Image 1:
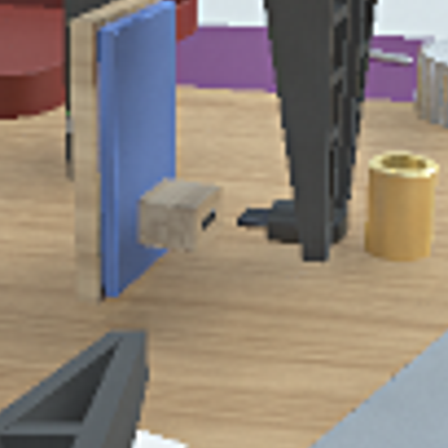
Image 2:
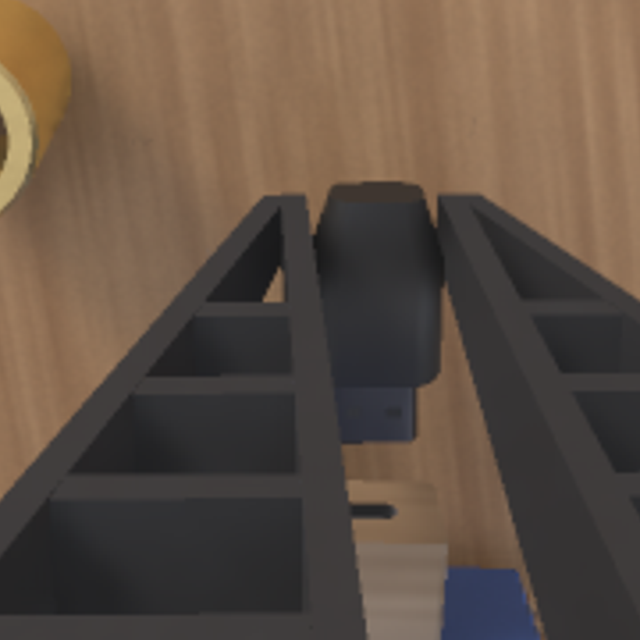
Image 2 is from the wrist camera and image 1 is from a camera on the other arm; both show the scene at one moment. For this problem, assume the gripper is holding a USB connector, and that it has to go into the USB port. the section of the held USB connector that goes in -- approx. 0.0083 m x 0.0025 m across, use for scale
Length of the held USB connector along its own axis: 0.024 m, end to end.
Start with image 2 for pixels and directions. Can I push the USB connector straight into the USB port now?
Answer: Not yet. Swing the USB connector's rear end 2 deg away from the camera, pivoting on its tip. Shift the USB connector 1.5 mm left and 2.2 mm away from the camera. Then slide it straight in.
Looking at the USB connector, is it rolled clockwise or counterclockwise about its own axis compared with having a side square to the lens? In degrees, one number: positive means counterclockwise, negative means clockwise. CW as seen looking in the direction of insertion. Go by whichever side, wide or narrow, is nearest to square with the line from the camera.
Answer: 5
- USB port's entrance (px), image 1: (208, 219)
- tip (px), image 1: (242, 216)
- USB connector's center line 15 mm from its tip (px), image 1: (305, 223)
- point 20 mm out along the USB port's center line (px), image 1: (289, 231)
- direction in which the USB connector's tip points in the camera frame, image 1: [-0.96, -0.10, 0.26]
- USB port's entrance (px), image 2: (352, 510)
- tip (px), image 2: (372, 438)
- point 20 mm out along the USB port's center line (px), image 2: (363, 316)
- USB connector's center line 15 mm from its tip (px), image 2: (374, 288)
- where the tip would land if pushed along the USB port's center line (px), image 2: (367, 523)
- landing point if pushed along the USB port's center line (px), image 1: (207, 211)
